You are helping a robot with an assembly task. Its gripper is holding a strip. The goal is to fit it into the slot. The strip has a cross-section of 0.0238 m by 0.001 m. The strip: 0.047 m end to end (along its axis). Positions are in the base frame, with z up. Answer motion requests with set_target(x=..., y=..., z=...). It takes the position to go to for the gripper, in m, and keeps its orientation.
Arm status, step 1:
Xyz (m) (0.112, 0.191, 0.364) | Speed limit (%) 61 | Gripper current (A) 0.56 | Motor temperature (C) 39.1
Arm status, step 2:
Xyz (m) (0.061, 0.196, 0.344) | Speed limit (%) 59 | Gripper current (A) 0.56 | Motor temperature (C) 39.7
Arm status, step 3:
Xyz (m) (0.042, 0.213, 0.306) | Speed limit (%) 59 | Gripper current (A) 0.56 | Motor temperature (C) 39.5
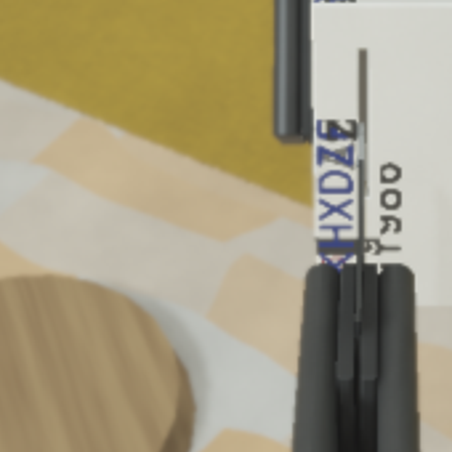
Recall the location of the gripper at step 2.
(0.061, 0.196, 0.344)
